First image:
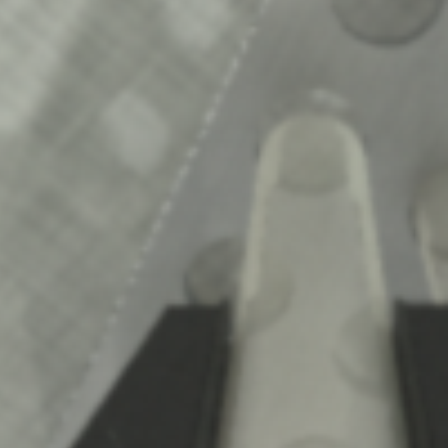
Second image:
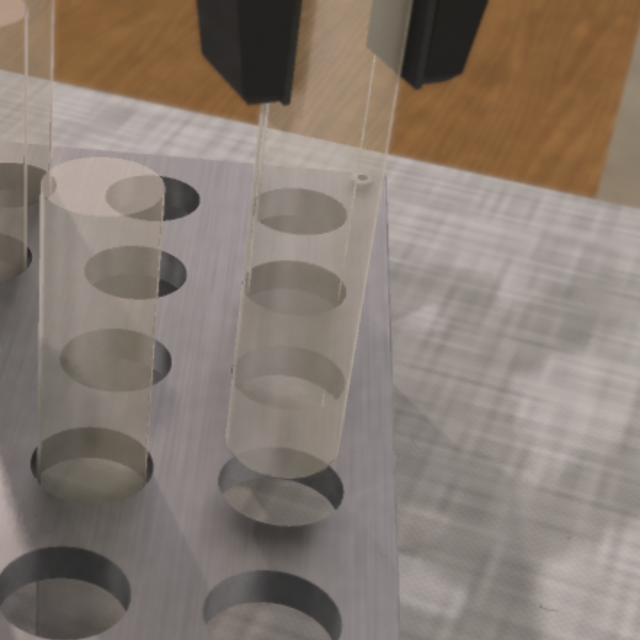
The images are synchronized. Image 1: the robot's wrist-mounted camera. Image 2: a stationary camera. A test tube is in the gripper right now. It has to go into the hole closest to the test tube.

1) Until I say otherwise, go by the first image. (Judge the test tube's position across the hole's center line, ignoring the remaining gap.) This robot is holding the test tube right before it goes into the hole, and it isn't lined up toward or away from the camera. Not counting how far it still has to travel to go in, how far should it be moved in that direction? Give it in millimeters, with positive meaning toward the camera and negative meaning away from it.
+1 mm
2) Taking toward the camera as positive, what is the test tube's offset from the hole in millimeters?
-1 mm
